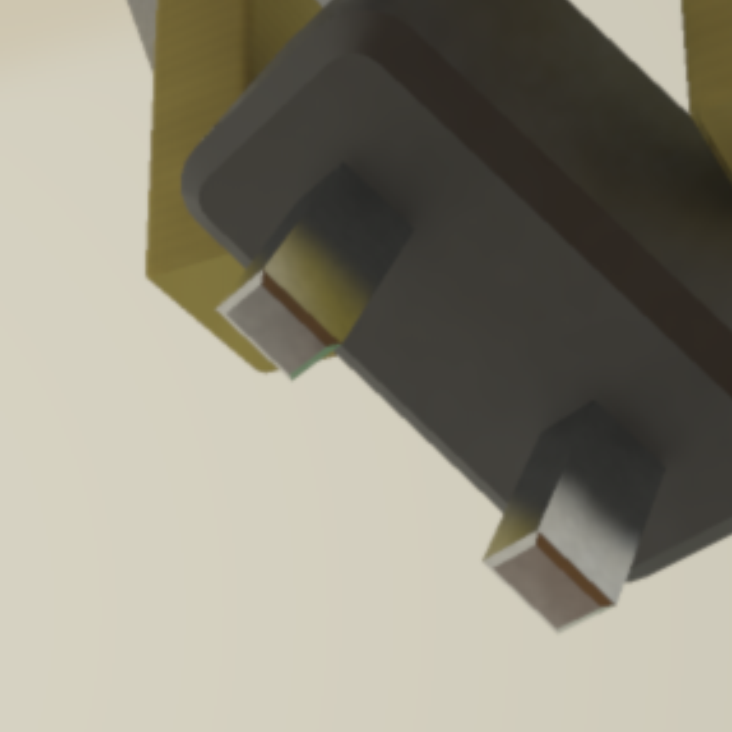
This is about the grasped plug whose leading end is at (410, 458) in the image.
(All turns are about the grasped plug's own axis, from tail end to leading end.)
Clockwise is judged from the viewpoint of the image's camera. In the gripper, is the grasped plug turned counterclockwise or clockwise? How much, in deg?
counterclockwise, 25°
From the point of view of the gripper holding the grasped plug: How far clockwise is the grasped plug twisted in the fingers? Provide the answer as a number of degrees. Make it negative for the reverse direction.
25
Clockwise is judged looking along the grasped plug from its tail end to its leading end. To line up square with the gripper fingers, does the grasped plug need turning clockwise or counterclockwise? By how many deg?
counterclockwise, 25°
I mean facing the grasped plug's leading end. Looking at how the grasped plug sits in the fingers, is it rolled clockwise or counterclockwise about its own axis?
counterclockwise
